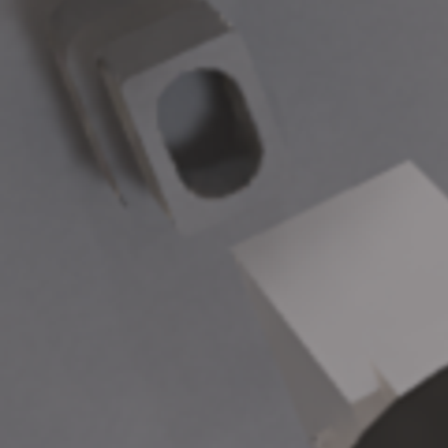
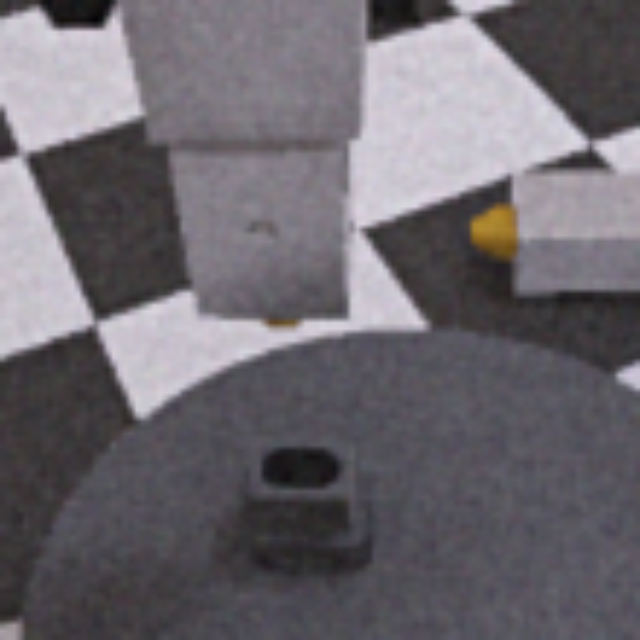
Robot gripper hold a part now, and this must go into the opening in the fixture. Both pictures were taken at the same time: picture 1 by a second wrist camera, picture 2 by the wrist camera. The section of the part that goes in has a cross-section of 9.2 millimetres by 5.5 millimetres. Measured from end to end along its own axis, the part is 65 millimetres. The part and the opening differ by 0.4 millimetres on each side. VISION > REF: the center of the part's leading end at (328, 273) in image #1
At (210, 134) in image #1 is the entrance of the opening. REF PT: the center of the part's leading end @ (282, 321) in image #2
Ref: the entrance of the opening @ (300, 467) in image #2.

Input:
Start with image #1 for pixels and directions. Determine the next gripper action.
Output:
It's lined up and straight, so guide it straight in.
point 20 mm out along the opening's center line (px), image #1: (294, 234)
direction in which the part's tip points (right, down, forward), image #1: [-0.40, -0.20, 0.89]
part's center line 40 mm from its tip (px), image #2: (248, 13)
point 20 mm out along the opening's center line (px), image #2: (287, 363)
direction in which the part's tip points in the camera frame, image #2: [0.00, 0.75, 0.66]
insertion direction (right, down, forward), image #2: [0.00, 0.75, 0.66]
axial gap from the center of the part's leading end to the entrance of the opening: 27.0 mm
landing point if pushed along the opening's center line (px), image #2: (300, 467)
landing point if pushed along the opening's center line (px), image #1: (210, 134)
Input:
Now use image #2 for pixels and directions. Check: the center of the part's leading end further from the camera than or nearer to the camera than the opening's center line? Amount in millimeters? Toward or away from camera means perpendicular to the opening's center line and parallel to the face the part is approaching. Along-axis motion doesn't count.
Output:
0.0 mm
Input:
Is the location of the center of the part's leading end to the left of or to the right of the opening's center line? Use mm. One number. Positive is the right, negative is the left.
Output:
0.0
